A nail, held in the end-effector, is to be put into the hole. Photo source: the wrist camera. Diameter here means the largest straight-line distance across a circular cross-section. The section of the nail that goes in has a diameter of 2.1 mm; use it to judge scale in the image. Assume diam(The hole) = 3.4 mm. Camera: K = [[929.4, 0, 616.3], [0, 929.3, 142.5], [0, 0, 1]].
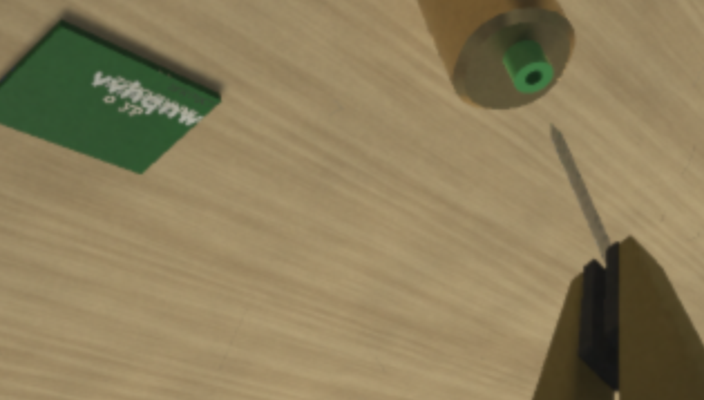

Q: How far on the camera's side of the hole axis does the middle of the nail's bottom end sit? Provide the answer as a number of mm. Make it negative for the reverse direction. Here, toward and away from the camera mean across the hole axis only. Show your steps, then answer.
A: Tip at [551, 124], hole at [534, 77]
Gap along the axis ≈ 11.9 mm
Pushed straight in, it lands at [527, 77]
Its miss has a component of 3.4 px nearer to the camera
Scale that way ≈ 3.71 px/mm
Offset = 3.4 / 3.71 = 0.9 mm
Final answer: +0.9
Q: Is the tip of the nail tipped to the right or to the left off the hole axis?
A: Right
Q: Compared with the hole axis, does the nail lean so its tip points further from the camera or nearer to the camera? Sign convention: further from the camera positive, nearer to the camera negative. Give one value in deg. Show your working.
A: If it were straight, the nail would be seen about 52° from end-on
It's seen about 46° from end-on
Its rear end leans 52 - 46 = 6° nearer to the camera, so its tip points further from the camera
Final answer: +6
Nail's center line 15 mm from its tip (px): [578, 185]
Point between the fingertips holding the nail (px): [616, 269]
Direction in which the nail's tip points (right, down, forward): [-0.33, -0.67, 0.66]
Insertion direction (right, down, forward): [-0.40, -0.71, 0.58]
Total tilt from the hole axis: 7°
